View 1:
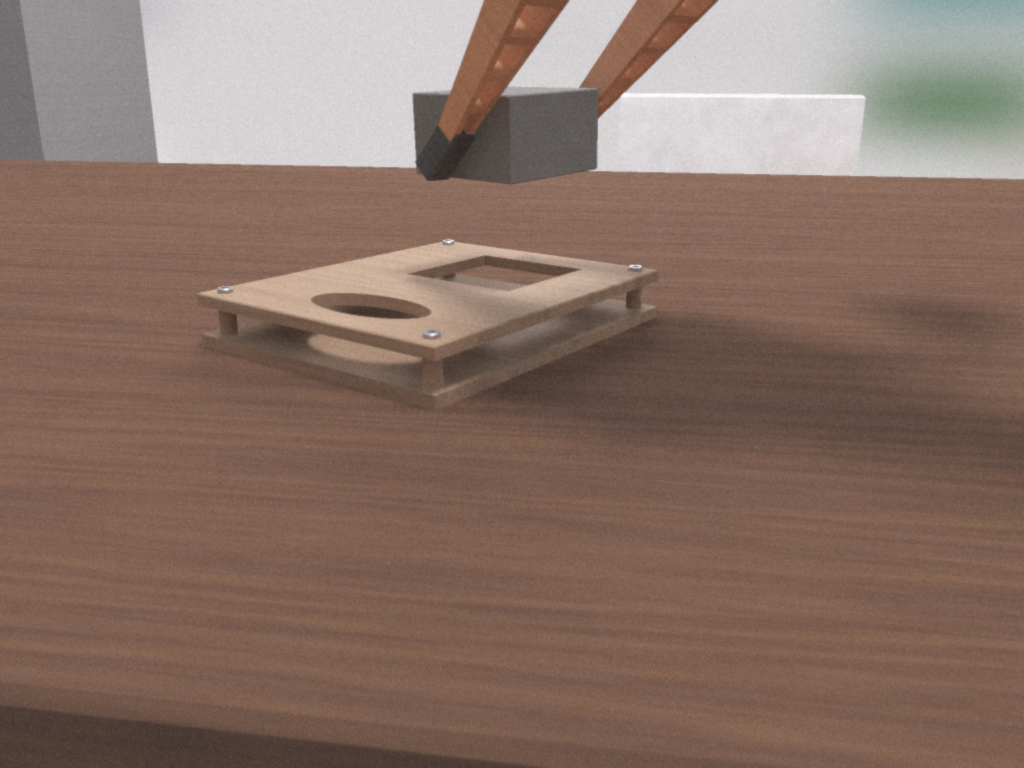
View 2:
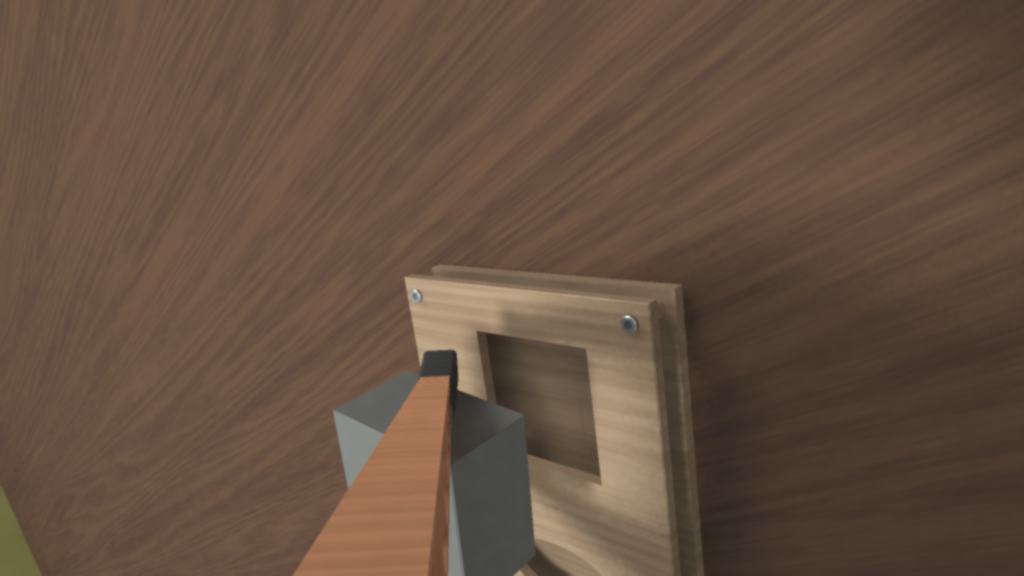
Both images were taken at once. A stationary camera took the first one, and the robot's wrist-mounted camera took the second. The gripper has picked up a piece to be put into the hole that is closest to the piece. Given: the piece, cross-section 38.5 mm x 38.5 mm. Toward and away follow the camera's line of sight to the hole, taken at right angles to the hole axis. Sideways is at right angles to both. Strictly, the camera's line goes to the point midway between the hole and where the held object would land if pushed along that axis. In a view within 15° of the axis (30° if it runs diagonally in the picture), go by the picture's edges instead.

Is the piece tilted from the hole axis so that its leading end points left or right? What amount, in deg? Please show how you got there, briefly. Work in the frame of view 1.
Leading end at (507, 171)
20 mm back along its center line: (505, 102)
If it were straight, that would be at (507, 102)
The difference has a component of 1.7 px left
At about 3.4 px/mm, that's 1.7 / 3.4 = 0.5 mm
Its tail end leans asin(0.5 / 20) = 1° that way, so its leading end points right
Final answer: 1° right
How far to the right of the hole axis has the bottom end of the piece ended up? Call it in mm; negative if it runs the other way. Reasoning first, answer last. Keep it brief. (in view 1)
Leading end at (507, 171), hole at (495, 271)
Gap along the axis ≈ 31.1 mm
Pushed straight in, it lands at (507, 273)
Its miss has a component of 11.3 px right
Scale that way ≈ 3.19 px/mm
Offset = 11.3 / 3.19 = 3.5 mm
Final answer: +3.5
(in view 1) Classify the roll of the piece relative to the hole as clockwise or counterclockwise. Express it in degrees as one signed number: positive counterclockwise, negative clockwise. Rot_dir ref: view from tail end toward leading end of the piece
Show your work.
Across its leading end, its midline runs from (462, 167) to (556, 176)
Matched to the hole, that would run from (457, 167) to (560, 175)
So it's rolled about 6° clockwise
Final answer: -6
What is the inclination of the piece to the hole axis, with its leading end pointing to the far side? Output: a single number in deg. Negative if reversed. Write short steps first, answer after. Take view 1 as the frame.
If it were straight, the piece would be seen about 84° from end-on
It's seen about 83° from end-on
Its tail end leans 84 - 83 = 1° to the near side, so its leading end points to the far side
Final answer: +1
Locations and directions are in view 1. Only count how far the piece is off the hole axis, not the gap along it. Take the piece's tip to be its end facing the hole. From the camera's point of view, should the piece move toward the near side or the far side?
Toward the far side.
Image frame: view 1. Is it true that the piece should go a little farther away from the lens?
Yes
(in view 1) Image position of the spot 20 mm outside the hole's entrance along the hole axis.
(495, 207)
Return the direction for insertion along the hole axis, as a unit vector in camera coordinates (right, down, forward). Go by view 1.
[0.00, 0.95, 0.32]
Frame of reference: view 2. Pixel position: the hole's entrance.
(536, 405)
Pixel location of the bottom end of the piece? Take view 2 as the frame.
(470, 459)
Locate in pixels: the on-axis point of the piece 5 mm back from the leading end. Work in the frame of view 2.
(456, 469)
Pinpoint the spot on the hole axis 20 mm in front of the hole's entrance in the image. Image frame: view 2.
(488, 435)
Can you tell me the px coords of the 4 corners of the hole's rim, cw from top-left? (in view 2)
(476, 330), (586, 348), (601, 485), (495, 451)
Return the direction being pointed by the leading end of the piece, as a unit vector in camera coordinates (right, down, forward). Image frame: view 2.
[0.65, -0.32, 0.69]
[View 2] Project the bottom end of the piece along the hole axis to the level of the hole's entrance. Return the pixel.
(548, 408)
